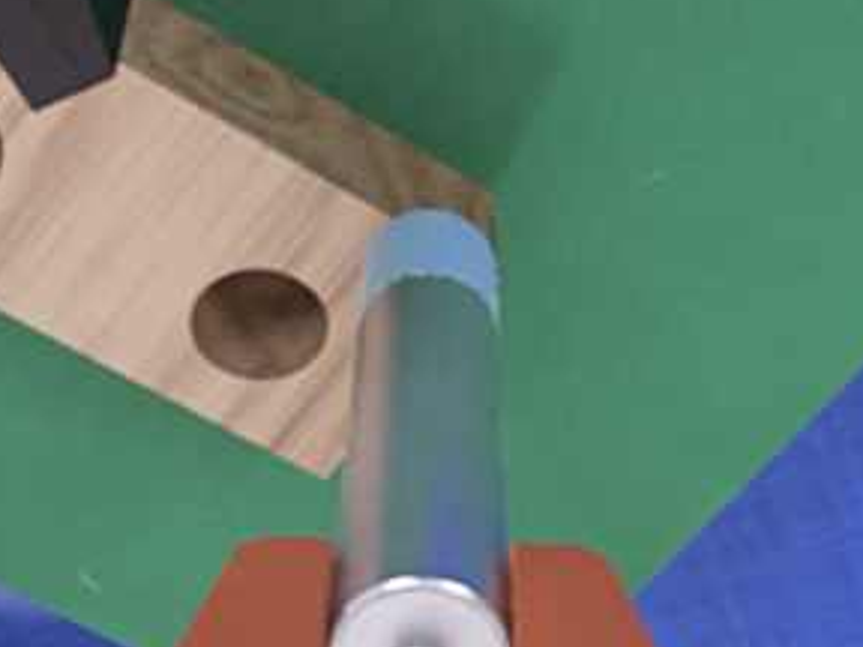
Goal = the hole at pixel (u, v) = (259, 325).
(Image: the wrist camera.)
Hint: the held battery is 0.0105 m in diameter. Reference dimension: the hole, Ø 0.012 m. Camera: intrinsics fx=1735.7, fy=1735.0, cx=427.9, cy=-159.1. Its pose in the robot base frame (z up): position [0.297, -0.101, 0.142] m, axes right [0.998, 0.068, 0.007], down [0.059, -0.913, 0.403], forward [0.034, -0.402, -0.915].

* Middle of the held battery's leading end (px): (429, 267)
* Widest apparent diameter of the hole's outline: 140 px
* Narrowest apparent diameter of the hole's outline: 111 px
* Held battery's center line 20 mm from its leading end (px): (426, 412)
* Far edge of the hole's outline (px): (257, 380)
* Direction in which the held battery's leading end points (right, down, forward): [0.01, -0.26, 0.96]
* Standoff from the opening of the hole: 5.7 mm
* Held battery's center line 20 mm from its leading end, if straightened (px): (431, 447)
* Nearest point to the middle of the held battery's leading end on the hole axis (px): (253, 371)
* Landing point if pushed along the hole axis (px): (429, 223)
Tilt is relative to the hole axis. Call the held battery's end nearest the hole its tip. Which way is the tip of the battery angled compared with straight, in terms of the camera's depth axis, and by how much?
Away from the camera, 8°
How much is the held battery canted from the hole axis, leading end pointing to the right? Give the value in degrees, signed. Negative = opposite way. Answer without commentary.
+2
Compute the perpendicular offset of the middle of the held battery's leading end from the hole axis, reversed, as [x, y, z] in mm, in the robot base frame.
[-13.8, -11.4, 0.0]
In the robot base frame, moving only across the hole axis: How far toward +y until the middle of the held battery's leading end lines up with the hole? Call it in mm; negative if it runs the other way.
-11.4
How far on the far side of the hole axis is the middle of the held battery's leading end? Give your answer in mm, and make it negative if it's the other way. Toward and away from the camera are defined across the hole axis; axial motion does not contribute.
-11.4
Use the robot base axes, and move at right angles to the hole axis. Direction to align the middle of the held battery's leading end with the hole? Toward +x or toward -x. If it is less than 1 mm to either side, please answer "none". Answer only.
-x
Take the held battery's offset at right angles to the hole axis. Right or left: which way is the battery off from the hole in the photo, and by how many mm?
Right, 13.7 mm
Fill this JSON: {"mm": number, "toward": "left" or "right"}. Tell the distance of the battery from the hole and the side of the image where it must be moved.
{"mm": 13.7, "toward": "left"}
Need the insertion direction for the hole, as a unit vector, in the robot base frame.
[0.00, 0.00, -1.00]
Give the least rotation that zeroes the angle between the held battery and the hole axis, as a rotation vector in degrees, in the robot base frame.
[8, 2, 0]
